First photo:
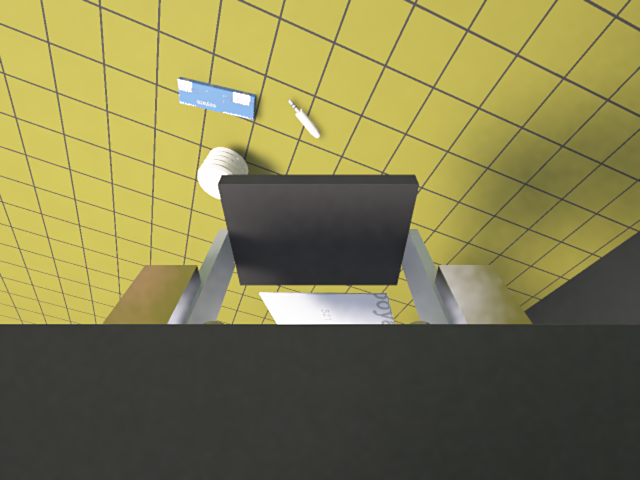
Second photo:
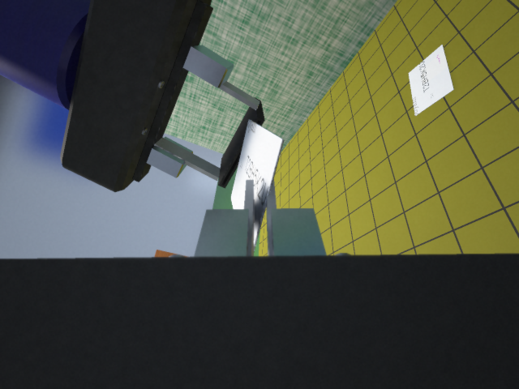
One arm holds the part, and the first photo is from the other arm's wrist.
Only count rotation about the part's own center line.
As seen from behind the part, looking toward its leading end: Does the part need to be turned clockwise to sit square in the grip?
No
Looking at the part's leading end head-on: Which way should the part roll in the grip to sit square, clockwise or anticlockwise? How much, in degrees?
Clockwise, 14.8°
